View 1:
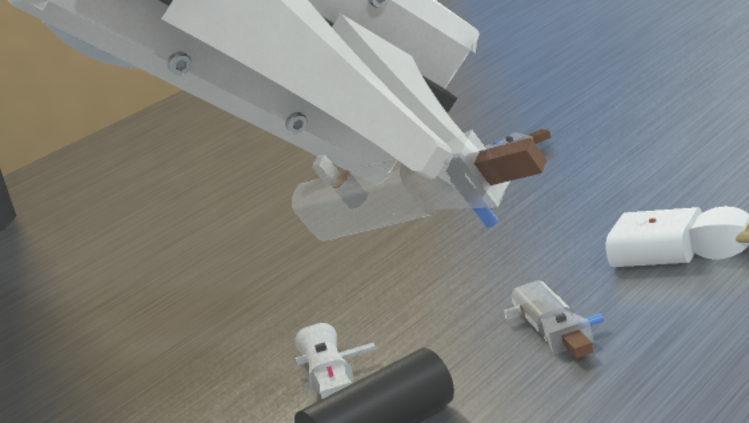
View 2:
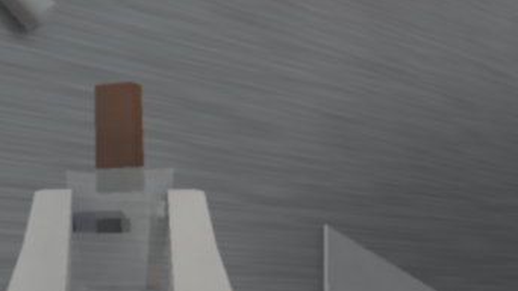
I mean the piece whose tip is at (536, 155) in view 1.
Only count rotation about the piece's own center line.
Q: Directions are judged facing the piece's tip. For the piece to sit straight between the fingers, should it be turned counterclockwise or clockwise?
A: Counterclockwise
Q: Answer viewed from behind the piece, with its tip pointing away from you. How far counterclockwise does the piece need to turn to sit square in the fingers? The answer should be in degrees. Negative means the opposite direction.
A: -25
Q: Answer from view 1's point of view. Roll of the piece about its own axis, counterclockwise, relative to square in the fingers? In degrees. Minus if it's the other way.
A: -25
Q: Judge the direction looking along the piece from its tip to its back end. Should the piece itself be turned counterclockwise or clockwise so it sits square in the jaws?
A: Counterclockwise
